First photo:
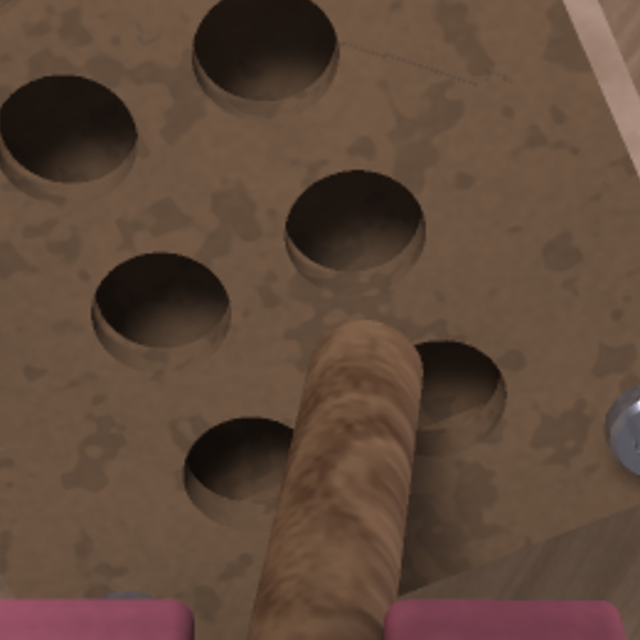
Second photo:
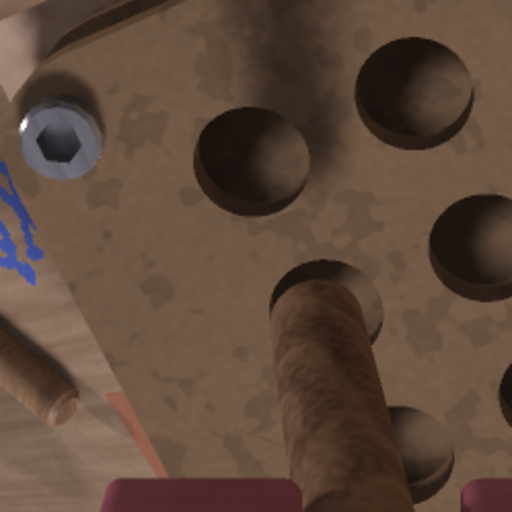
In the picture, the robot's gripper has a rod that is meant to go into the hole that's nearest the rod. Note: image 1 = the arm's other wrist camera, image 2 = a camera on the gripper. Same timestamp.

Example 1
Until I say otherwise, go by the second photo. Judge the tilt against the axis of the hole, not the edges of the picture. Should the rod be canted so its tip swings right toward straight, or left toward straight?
Right
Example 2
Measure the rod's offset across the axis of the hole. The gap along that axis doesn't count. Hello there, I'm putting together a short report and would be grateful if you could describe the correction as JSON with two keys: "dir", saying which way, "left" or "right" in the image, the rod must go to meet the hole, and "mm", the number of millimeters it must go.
{"dir": "right", "mm": 1}
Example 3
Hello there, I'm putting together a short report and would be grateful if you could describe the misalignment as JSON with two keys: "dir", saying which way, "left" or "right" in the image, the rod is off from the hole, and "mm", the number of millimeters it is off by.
{"dir": "left", "mm": 1}
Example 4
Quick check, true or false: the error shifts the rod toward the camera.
True
